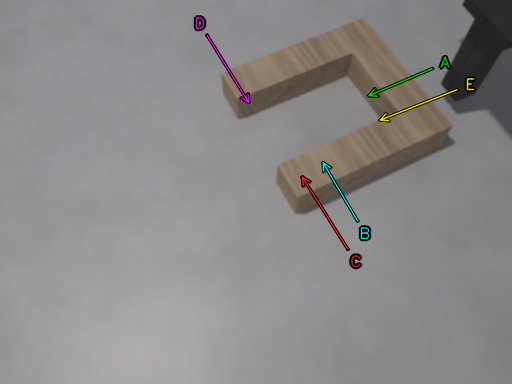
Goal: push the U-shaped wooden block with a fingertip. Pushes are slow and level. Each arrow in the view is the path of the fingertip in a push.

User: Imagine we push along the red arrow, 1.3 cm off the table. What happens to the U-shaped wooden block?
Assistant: It slides, and turns clockwise by about 10° (seen from above).
